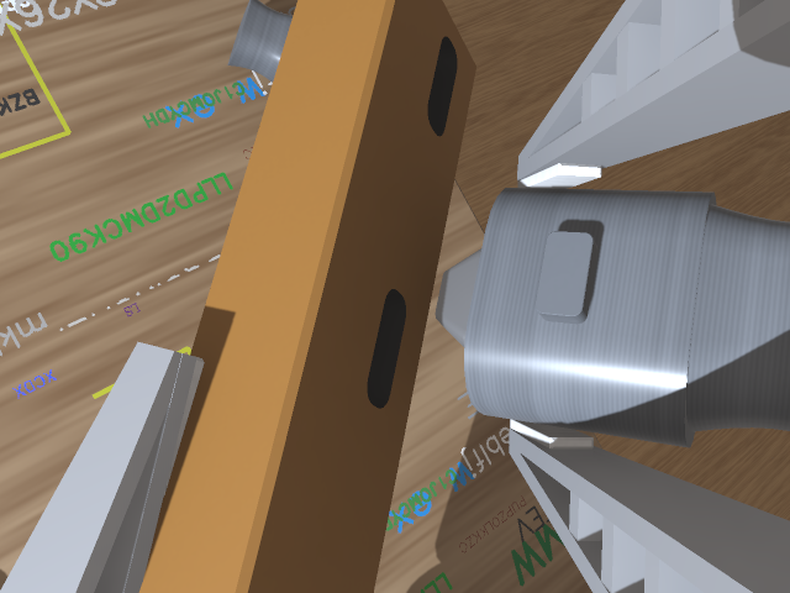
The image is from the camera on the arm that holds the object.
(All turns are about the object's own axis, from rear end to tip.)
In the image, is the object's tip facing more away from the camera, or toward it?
Away
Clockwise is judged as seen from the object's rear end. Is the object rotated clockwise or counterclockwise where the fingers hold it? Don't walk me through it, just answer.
Clockwise
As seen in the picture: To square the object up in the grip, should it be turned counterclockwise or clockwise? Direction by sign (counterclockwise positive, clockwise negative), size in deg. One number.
+17
